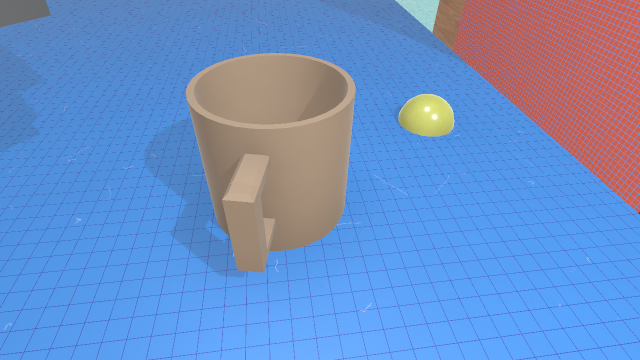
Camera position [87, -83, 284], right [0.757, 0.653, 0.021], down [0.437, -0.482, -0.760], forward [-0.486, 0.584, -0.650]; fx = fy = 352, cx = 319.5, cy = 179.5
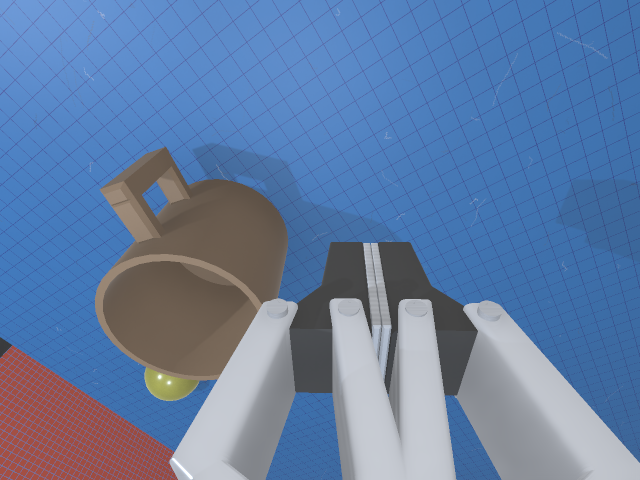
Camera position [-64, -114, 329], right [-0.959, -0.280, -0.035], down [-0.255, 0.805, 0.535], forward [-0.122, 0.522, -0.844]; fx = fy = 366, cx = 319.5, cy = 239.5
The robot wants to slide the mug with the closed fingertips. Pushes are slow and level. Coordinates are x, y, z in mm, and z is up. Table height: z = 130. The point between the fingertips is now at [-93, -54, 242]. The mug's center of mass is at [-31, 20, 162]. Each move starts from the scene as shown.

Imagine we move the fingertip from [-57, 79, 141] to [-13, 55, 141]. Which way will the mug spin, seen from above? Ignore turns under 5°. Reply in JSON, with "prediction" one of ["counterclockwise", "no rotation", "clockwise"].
{"prediction": "clockwise"}

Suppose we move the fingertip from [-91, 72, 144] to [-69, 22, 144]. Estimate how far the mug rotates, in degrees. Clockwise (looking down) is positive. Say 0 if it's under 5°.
-9

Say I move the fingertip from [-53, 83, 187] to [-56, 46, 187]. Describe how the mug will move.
It slides, and turns counterclockwise by about 15° (seen from above).
